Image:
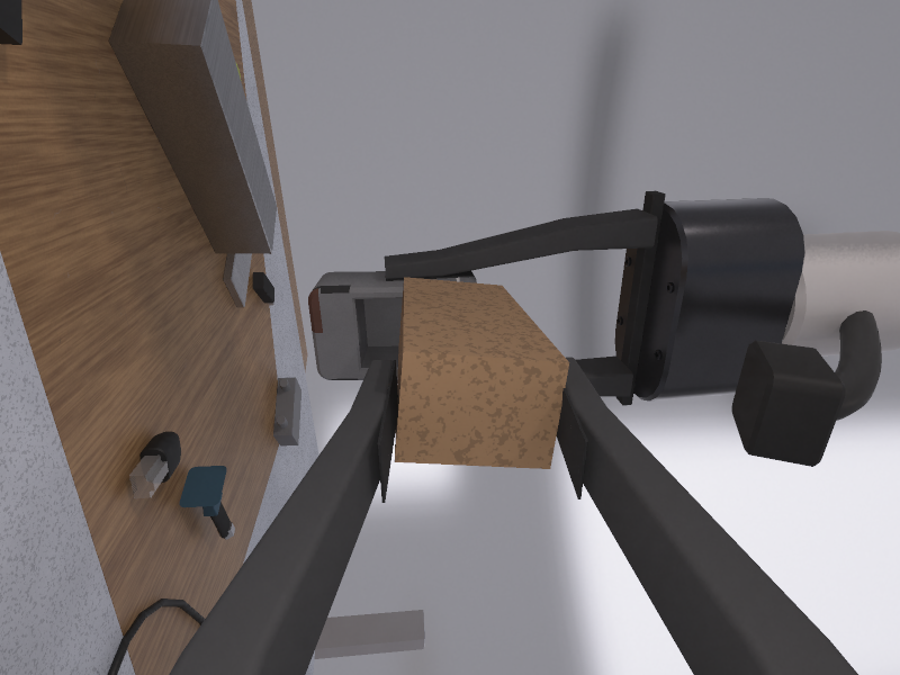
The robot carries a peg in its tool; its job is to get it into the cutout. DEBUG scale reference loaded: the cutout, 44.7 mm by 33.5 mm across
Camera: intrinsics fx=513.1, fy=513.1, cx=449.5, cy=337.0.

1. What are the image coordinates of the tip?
(449, 316)

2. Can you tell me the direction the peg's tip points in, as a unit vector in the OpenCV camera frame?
[-0.08, -0.30, 0.95]

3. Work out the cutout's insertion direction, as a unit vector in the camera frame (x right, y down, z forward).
[-0.01, -0.42, 0.91]

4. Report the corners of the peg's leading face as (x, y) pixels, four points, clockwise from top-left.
(404, 277), (502, 285), (493, 352), (398, 346)

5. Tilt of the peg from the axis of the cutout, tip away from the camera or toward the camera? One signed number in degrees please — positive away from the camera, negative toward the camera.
7.2

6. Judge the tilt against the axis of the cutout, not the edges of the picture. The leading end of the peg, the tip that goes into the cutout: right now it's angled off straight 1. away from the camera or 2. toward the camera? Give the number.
1

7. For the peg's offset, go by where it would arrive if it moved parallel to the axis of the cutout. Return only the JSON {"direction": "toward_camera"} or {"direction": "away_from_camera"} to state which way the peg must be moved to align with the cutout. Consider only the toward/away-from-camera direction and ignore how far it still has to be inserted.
{"direction": "away_from_camera"}

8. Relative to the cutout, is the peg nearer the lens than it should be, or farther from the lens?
Nearer

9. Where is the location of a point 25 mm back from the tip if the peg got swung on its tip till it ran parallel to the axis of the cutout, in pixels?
(450, 340)

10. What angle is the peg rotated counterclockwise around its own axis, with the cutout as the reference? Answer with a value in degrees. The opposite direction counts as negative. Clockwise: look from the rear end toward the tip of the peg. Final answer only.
-6.7

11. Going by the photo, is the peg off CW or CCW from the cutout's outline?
It's off 6.7° CW.

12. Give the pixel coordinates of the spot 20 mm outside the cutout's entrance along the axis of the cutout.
(405, 354)

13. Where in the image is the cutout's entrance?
(408, 334)

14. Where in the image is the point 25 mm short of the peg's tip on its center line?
(455, 333)

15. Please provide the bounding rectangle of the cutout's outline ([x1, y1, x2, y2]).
[354, 298, 458, 368]

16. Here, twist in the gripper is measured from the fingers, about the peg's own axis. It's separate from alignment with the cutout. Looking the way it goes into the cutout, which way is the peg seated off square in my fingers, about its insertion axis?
Clockwise

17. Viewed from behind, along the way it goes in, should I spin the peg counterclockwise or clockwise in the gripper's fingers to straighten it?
counterclockwise

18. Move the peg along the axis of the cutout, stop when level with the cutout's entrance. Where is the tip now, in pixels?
(449, 313)

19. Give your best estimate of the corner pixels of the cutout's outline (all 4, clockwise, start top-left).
(354, 300), (458, 298), (458, 367), (360, 368)
